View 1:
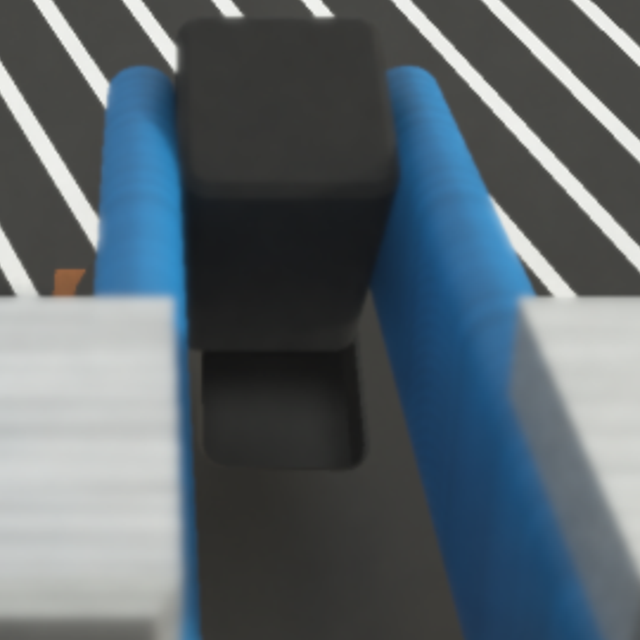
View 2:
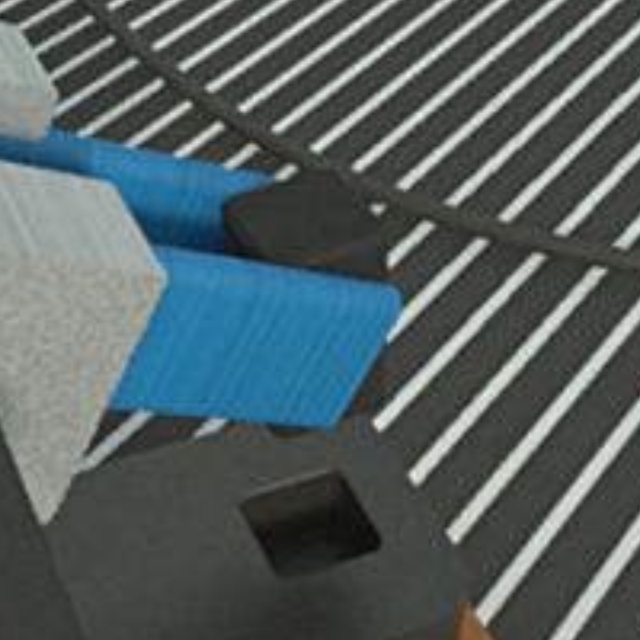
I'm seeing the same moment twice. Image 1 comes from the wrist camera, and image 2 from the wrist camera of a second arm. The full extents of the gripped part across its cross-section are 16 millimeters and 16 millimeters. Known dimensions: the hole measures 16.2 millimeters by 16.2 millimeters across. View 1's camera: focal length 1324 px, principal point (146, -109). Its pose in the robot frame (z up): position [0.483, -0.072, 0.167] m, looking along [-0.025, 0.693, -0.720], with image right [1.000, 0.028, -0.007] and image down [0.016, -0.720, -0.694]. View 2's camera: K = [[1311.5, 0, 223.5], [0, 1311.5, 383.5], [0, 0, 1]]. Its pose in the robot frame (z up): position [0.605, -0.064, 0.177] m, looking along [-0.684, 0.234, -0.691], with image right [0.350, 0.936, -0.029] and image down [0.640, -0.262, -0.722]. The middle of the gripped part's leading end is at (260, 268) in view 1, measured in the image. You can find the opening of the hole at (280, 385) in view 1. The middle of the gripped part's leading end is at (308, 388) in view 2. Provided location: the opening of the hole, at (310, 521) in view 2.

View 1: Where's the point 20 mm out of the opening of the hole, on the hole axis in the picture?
(295, 293)
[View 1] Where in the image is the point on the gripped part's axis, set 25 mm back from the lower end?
(281, 123)
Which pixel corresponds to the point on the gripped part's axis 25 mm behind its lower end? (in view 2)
(304, 240)
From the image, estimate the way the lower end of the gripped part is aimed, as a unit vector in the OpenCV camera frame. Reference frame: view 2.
[0.07, 0.71, 0.71]
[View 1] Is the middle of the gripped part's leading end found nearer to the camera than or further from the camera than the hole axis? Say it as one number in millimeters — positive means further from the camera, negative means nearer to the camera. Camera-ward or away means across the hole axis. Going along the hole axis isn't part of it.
0.2
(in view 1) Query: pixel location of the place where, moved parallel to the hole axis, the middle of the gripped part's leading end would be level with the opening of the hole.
(248, 377)
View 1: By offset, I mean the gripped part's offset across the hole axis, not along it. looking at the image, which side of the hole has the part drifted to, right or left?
left
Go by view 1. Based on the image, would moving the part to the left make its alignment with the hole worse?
Yes
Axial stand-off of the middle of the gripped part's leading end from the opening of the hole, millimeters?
23.0 mm
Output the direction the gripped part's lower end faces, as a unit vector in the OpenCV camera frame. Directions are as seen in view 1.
[0.00, 0.66, 0.75]
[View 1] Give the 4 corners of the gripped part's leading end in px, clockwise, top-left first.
(180, 198), (331, 198), (346, 345), (183, 345)
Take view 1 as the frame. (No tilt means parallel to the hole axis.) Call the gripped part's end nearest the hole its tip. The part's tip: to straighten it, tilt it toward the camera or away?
Toward, by 2°.
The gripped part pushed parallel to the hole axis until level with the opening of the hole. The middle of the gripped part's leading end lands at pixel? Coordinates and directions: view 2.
(306, 503)
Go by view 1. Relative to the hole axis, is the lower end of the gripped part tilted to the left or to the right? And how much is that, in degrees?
left, 1°
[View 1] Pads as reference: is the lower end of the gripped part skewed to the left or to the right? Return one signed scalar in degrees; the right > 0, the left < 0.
0
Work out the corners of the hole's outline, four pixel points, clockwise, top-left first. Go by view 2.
(236, 498), (338, 466), (387, 545), (280, 581)
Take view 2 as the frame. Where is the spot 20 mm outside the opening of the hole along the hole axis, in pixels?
(313, 422)
